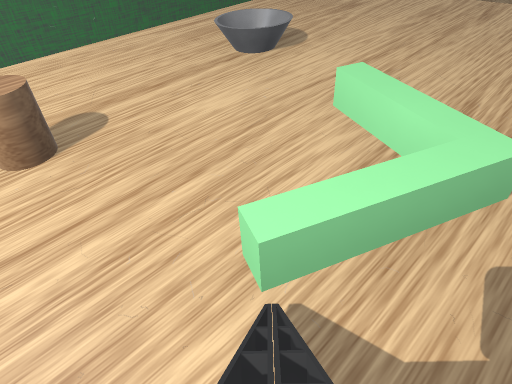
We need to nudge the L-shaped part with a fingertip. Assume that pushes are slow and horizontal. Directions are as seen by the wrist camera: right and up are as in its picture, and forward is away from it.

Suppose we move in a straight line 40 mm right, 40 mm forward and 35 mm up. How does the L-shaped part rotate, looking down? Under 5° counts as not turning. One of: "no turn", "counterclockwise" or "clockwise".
clockwise

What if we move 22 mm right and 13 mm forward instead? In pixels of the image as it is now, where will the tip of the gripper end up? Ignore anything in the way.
[322, 303]
